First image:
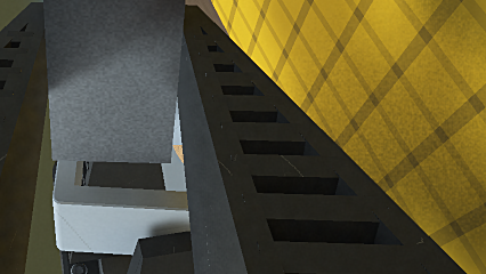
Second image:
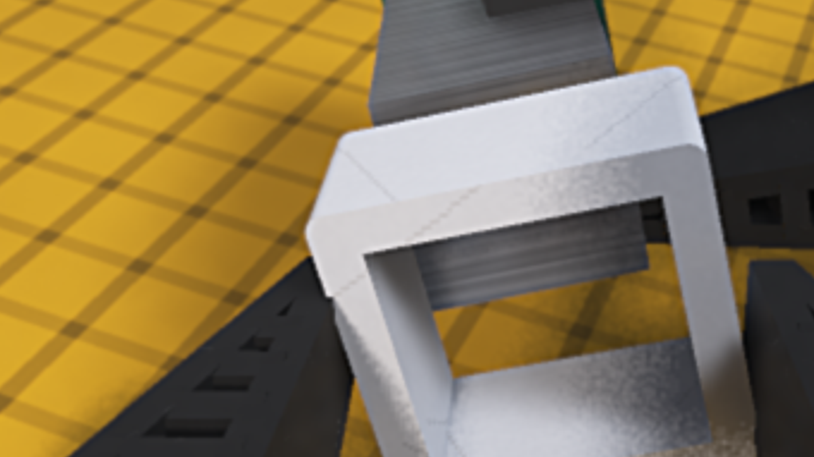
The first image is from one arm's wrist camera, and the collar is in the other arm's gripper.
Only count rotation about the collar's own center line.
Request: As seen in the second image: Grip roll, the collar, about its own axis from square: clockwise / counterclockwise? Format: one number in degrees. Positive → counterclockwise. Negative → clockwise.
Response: 13

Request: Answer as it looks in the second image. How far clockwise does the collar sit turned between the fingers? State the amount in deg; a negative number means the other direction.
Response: -13

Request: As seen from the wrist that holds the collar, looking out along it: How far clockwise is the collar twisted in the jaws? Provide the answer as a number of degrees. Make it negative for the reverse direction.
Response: -13
